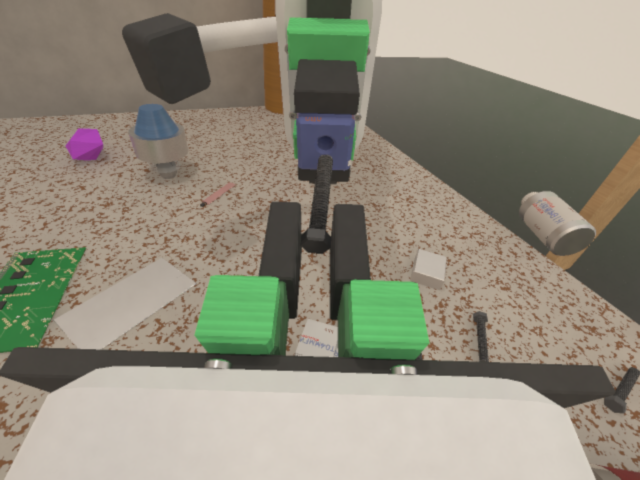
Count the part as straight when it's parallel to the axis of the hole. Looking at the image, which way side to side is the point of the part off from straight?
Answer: Right
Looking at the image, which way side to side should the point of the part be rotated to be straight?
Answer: Left
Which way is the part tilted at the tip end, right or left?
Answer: Right
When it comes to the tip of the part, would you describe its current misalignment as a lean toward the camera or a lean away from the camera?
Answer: Toward
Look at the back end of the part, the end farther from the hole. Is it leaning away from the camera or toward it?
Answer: Away
